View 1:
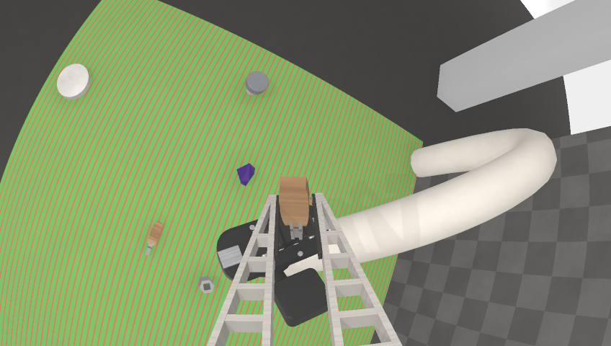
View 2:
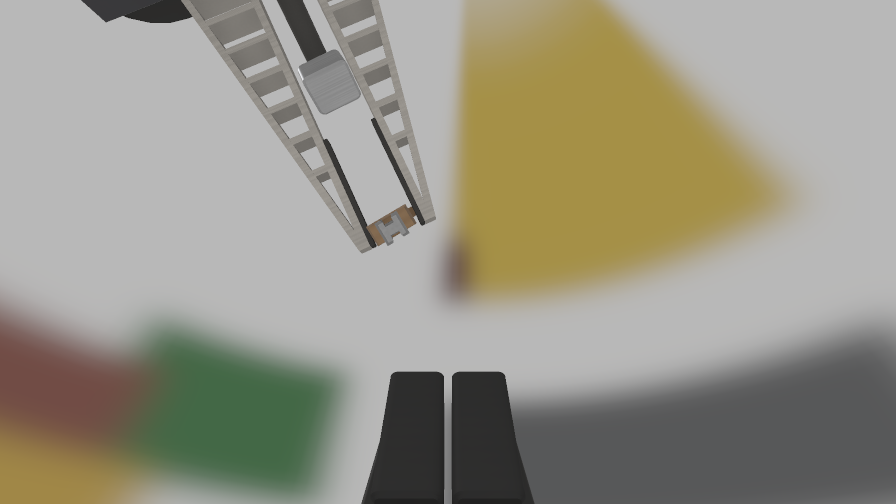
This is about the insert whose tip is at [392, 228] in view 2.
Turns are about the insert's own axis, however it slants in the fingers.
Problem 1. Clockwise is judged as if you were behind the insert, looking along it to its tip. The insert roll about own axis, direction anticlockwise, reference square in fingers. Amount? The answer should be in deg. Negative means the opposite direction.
-6
